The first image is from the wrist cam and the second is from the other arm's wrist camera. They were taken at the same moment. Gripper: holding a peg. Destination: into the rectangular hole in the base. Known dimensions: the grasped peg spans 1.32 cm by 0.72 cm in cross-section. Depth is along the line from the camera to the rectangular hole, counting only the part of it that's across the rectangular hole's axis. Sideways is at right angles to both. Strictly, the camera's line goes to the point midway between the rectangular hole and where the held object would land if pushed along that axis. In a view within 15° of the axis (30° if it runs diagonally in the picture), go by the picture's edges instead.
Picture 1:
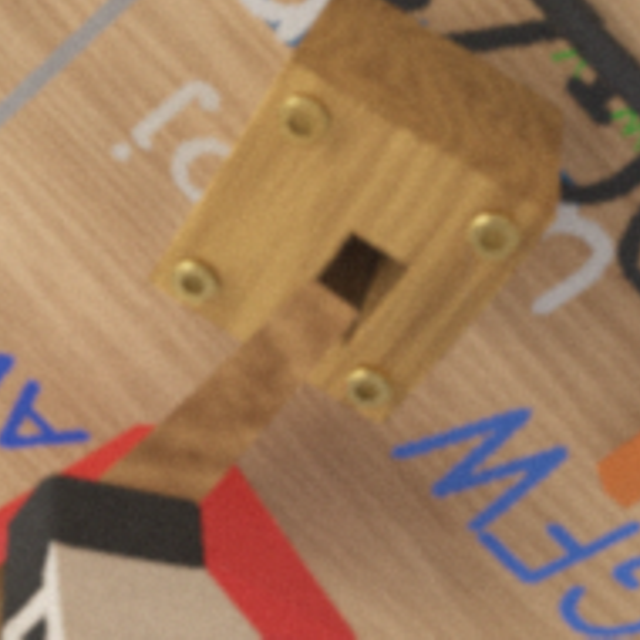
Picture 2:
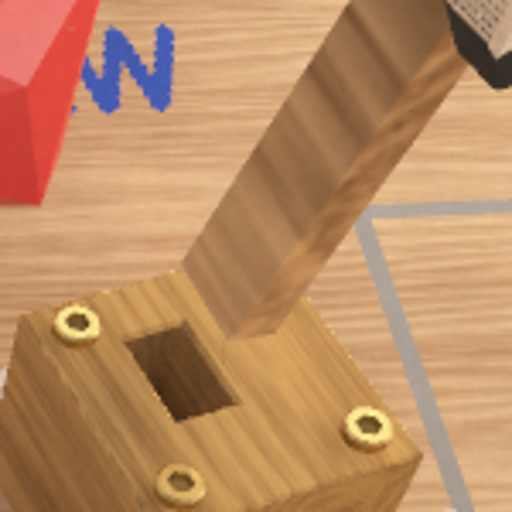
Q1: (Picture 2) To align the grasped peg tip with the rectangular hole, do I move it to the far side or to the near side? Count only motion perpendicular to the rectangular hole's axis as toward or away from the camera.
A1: near side
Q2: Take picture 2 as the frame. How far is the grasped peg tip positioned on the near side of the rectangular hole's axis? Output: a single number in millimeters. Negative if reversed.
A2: -2
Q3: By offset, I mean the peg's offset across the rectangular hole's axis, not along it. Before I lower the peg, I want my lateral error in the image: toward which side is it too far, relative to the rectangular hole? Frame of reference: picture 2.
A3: The right.
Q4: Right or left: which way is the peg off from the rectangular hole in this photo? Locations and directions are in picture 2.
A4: It's off to the right.
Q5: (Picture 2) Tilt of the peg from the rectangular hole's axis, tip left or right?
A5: left
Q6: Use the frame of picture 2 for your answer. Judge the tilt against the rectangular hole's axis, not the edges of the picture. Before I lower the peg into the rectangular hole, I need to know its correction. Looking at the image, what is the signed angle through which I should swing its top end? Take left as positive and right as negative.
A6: 11°
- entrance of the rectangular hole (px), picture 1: (350, 291)
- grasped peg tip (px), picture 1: (303, 334)
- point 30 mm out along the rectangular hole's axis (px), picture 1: (289, 437)
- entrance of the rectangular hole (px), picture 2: (179, 369)
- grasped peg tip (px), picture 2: (227, 298)
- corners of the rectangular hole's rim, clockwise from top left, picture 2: (124, 339), (182, 322), (236, 401), (177, 419)
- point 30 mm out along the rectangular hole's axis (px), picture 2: (231, 212)
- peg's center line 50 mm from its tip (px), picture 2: (423, 11)
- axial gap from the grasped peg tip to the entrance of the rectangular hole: 14 mm
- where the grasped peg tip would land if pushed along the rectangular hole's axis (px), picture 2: (204, 365)
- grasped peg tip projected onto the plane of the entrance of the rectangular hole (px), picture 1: (329, 275)
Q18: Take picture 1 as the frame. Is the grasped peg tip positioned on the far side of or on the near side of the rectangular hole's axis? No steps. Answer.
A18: near side
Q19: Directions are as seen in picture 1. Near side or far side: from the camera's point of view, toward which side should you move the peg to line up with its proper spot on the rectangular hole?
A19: Far side
